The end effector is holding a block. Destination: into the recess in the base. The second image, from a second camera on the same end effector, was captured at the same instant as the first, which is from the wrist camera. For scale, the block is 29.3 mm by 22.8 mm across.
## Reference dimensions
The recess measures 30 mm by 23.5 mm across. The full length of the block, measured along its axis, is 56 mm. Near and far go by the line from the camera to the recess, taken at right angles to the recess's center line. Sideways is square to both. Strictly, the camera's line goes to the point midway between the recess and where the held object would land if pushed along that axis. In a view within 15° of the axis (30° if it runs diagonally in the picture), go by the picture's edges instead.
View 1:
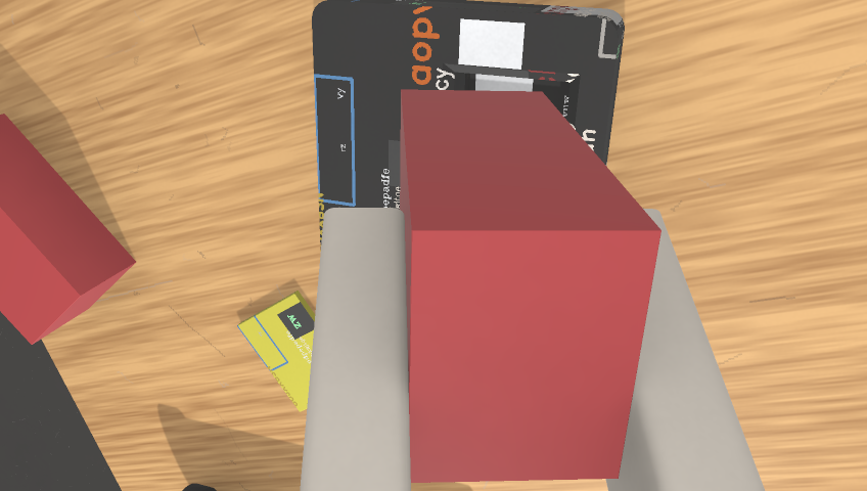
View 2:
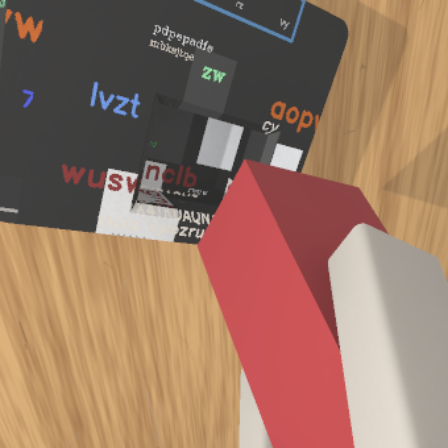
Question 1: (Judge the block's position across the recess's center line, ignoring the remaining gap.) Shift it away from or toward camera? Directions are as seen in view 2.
Toward
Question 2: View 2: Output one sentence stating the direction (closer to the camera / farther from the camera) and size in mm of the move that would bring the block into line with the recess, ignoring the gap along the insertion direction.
Move it 3.3 mm closer to the camera.
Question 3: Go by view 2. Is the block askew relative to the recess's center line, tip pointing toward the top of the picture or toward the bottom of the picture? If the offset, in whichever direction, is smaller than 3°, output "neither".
Up
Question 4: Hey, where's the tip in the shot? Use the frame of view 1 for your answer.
[467, 176]
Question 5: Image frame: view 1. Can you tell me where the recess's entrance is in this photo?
[503, 152]
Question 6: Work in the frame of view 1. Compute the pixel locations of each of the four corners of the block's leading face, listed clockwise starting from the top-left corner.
[400, 89], [542, 91], [527, 255], [399, 255]
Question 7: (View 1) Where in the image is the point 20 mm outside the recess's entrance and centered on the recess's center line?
[480, 181]
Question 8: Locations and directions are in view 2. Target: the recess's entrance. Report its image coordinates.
[208, 170]
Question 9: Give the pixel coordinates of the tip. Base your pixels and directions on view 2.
[279, 215]
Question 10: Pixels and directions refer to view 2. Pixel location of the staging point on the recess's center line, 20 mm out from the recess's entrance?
[245, 199]
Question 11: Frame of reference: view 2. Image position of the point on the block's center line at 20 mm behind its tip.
[315, 287]
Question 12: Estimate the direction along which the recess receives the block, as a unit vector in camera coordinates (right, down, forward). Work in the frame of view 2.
[-0.52, -0.51, 0.68]
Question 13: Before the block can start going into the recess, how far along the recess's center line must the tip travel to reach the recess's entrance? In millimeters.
28.7 mm
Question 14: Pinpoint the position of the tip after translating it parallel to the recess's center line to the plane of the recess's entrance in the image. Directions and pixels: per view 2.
[221, 172]
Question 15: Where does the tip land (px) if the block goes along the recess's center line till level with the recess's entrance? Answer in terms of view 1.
[504, 135]
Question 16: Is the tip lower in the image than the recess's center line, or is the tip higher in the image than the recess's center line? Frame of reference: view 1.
Higher
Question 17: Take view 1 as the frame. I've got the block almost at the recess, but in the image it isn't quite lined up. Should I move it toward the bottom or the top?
bottom
